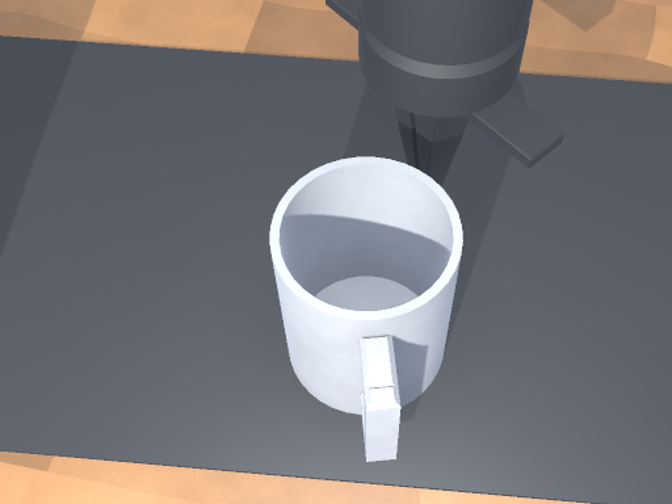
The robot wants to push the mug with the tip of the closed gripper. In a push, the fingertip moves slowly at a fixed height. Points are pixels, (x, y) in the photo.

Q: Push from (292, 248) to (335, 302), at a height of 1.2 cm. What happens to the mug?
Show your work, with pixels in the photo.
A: In the photo, it goes mostly down.
The center of mass is at (367, 313). Projected to the push's height, it's at (367, 342).
The push's line passes through the center of mass.
Pushing down, through the center of mass, slides it with almost no turn.
Answer: It slides along with almost no turn.
